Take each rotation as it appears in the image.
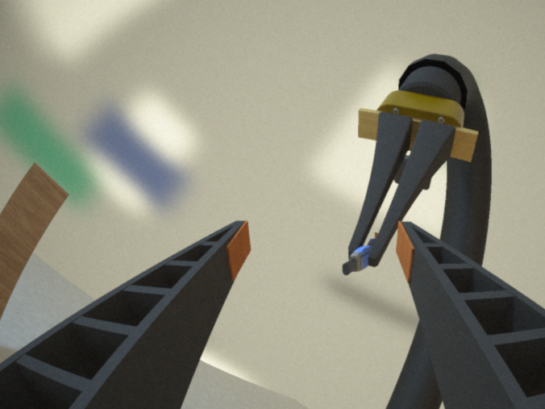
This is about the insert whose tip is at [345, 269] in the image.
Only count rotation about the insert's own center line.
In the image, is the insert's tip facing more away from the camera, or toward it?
Toward
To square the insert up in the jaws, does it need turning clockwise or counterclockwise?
Clockwise
